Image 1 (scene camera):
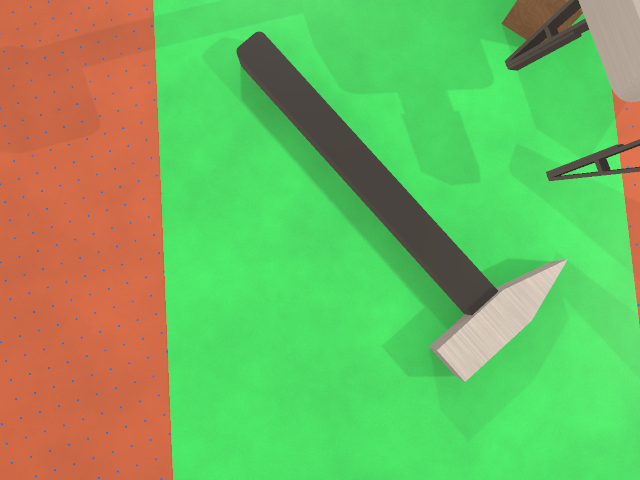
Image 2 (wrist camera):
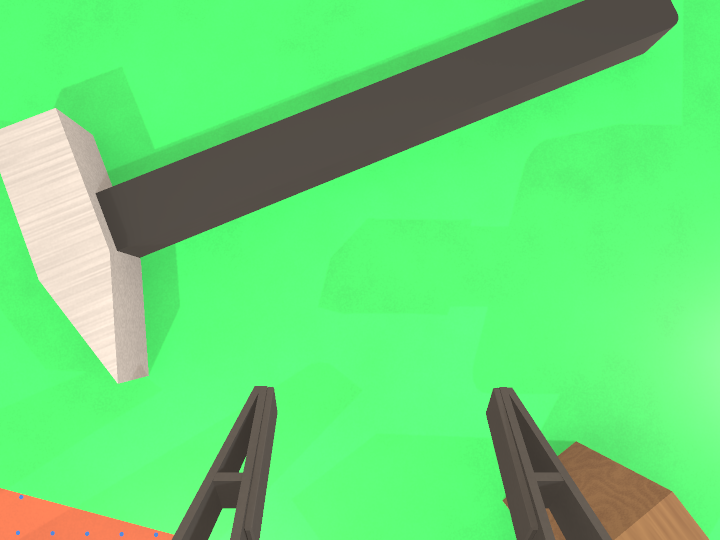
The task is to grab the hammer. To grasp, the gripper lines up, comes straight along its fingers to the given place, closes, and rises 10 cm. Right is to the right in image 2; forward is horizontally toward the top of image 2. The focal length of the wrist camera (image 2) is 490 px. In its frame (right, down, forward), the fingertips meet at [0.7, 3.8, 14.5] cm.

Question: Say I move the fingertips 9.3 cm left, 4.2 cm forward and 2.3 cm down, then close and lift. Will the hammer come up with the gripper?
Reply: Yes.

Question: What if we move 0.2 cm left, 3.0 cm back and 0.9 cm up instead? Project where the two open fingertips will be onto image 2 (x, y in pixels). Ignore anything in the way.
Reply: [261, 518] and [494, 518]

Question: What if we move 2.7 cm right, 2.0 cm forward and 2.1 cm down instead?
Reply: [365, 329] and [547, 330]
